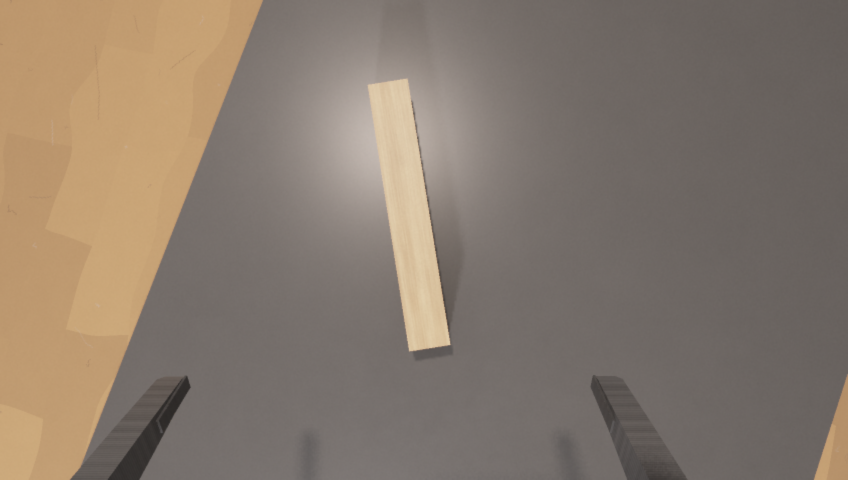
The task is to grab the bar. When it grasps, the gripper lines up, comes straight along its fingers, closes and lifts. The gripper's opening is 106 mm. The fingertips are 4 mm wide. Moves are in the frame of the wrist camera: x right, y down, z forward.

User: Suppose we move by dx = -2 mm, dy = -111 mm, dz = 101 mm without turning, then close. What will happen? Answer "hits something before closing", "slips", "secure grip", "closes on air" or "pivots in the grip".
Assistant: closes on air

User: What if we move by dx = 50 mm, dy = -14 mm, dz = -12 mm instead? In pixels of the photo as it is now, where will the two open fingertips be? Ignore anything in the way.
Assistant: [375, 337] and [821, 336]

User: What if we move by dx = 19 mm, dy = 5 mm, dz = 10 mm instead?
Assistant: [272, 387] and [644, 387]

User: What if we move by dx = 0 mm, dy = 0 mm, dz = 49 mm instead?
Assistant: [255, 341] and [544, 341]

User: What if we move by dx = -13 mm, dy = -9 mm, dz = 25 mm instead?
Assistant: [188, 329] and [522, 328]

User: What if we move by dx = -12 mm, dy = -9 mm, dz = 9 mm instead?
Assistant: [163, 339] and [537, 339]

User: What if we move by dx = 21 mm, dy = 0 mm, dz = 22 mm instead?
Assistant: [290, 360] and [634, 359]
